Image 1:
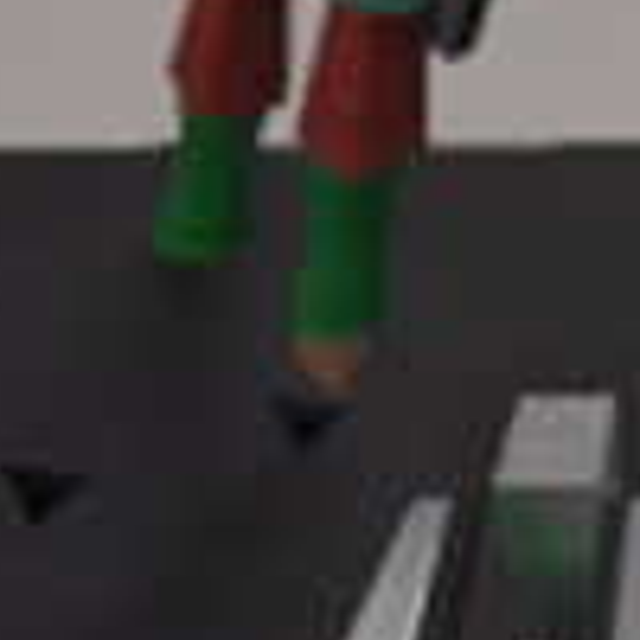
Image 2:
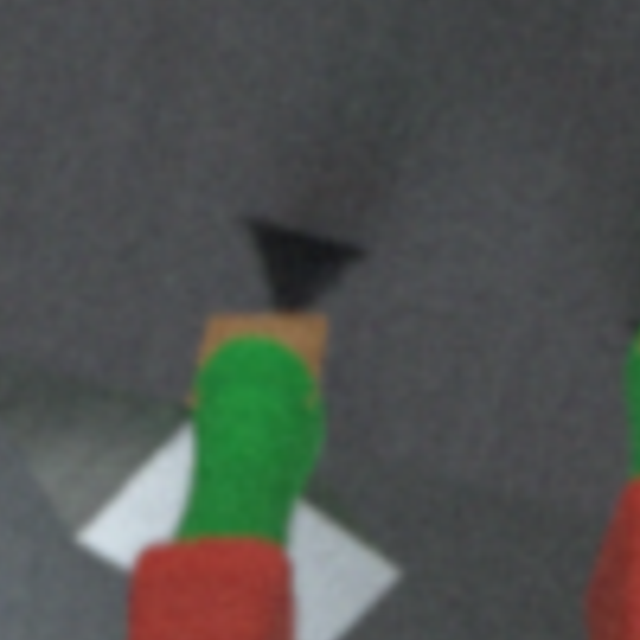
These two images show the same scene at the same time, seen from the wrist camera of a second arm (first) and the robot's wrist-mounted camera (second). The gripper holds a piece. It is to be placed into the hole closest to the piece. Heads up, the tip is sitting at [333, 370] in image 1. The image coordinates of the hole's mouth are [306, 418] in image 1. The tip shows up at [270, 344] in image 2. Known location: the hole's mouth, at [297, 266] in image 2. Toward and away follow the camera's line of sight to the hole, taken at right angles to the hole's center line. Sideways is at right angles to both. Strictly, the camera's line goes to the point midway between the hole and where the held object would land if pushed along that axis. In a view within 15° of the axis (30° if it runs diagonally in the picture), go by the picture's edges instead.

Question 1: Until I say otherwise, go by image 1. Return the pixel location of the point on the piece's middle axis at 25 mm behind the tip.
[348, 249]

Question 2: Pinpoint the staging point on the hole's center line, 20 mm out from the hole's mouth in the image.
[327, 336]

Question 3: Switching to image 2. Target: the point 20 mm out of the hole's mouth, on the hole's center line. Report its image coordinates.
[257, 370]

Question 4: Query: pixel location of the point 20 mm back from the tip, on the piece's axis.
[249, 454]

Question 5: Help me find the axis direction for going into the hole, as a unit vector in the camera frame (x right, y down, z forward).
[0.11, -0.66, 0.75]

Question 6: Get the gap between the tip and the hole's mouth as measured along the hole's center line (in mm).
11.0

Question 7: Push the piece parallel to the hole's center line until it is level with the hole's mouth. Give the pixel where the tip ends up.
[292, 289]

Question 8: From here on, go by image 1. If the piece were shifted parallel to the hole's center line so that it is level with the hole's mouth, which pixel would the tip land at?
[321, 414]

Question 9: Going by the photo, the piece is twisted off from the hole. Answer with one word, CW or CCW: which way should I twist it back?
CW

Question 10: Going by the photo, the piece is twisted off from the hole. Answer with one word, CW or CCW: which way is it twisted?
CCW

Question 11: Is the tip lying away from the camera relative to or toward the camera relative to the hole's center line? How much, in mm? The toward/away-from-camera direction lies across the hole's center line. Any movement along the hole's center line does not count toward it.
1.5 mm away

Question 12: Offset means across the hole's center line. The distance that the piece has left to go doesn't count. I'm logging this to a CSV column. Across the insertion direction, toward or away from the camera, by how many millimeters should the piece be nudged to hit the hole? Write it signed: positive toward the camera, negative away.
1.5

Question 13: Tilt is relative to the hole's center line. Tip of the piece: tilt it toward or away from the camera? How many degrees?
Away, 2°

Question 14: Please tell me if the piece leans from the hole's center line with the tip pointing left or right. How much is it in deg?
5° right
